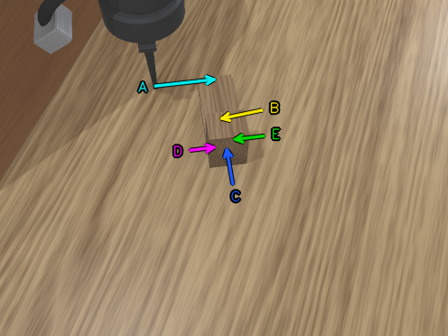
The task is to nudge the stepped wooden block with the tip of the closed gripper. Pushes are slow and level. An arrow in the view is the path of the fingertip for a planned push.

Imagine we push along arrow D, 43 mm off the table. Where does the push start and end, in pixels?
From [190, 150] to [213, 147]

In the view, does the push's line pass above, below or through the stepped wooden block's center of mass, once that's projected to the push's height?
Below it

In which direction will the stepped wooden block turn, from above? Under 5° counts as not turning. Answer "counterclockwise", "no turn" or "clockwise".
counterclockwise
